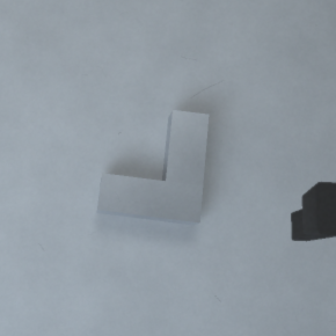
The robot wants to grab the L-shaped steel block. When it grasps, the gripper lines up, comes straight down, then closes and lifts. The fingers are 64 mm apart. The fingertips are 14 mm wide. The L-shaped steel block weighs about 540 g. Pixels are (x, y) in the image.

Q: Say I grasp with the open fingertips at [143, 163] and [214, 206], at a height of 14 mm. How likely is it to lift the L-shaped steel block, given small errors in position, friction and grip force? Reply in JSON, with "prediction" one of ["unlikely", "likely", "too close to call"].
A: {"prediction": "too close to call"}
